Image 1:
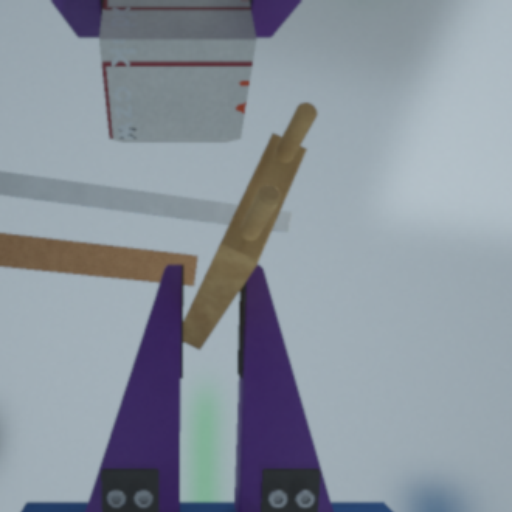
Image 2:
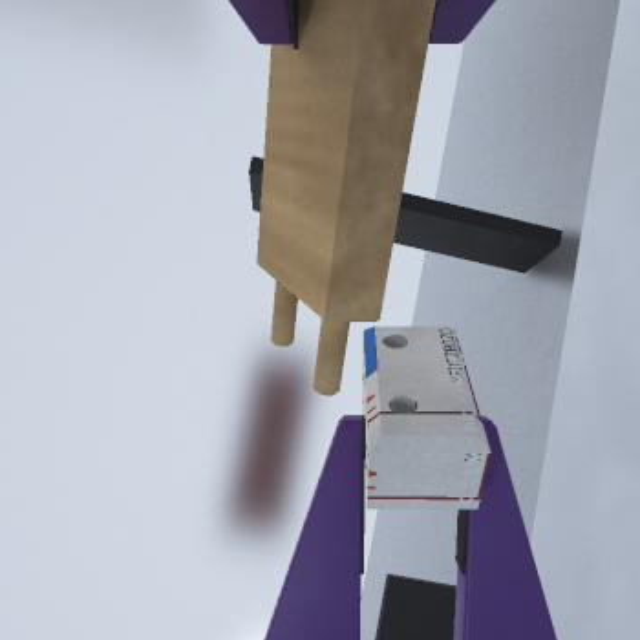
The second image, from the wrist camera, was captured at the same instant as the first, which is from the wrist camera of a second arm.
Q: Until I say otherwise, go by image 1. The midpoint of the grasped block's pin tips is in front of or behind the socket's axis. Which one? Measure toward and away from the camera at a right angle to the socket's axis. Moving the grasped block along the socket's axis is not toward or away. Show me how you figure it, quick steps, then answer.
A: Image 1: tip at [290, 149], socket at [193, 75]
Image 2: tip at [302, 365], socket at [399, 370]
Let g be the gap along the axis, d the offset away from image 1's camera, and s the offset to the right in image 1
s ≈ 19.3 mm
In image 1 it looks 10.9 mm out along the axis: 0.88 g - 0.47 d + 0.05 s = 10.9
In image 2 it looks -0.3 mm out along the axis: 0.83 g + 0.53 d - 0.16 s = -0.3
Solving: g = 7.7 mm, d = -6.8 mm
So: In front
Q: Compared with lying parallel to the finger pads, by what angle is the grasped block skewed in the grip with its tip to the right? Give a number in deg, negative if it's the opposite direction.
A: +8
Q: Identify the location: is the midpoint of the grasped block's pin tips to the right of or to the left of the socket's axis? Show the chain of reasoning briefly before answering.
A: Tip at [290, 149], socket at [193, 75]
Gap along the axis ≈ 7.7 mm
Pushed straight in, it lands at [301, 108]
Its miss has a component of 111.0 px to the right
Scale that way ≈ 5.75 px/mm
Offset = 111.0 / 5.75 = 19.3 mm
So: Right
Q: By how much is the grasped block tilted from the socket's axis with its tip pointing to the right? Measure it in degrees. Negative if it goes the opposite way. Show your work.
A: Tip at [290, 149]
50 mm back along its center line: [220, 276]
If it were straight, that would be at [247, 312]
The difference has a component of 31.2 px to the left
At about 3.6 px/mm, that's 31.2 / 3.6 = 8.7 mm
Its back end leans asin(8.7 / 50) = 10° that way, so its tip points to the right
So: +10
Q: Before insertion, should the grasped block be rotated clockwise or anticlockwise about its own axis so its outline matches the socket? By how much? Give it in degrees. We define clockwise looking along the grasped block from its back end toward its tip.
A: 23° clockwise
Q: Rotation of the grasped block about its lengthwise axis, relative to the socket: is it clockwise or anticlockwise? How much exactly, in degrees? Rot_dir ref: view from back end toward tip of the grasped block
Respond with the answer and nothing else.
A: 23° anticlockwise
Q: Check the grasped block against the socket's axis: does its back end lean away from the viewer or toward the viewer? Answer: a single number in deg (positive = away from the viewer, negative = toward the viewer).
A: +12
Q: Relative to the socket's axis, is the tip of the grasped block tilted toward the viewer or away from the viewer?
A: Toward
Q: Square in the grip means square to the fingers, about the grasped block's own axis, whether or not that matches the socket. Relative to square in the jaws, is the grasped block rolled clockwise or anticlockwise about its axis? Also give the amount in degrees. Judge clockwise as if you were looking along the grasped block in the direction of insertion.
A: 24° anticlockwise
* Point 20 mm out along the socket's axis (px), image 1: [188, 171]
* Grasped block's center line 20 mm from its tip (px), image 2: [315, 244]
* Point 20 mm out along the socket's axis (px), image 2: [407, 272]
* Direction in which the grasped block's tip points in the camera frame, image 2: [-0.13, 0.88, 0.46]
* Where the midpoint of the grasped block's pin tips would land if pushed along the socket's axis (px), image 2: [303, 401]
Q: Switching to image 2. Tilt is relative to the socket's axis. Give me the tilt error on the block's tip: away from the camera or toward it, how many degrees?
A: Toward the camera, 13°
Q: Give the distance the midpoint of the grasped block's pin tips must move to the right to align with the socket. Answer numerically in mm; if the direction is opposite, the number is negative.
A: +17.6
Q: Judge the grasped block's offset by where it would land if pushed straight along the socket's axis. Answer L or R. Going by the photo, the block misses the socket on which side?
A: L
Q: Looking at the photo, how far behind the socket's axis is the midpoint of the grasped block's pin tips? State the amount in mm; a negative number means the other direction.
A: -10.3
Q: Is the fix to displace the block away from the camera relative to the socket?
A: Yes
